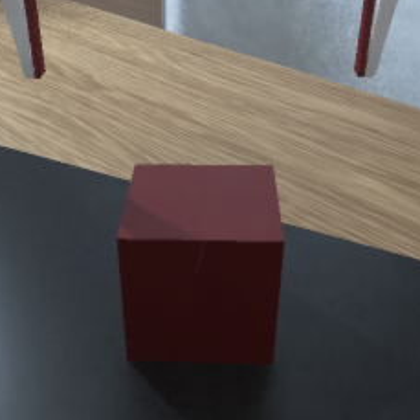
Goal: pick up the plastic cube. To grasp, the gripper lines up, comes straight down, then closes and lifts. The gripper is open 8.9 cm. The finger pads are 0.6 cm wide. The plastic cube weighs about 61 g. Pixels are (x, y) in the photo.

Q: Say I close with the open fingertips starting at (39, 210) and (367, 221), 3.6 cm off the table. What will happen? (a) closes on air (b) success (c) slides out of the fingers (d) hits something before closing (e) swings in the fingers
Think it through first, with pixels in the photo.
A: Way in: clear.
The fingers overlap it by 0.5 cm from their tips.
Width at the pads: 4.0 cm
Once gripped, the pads press on it head-on.
Weight: about 61 g
Center of mass: (201, 260), 0.1 cm horizontally from the middle of where it's gripped
The pads can hold that.
Answer: b
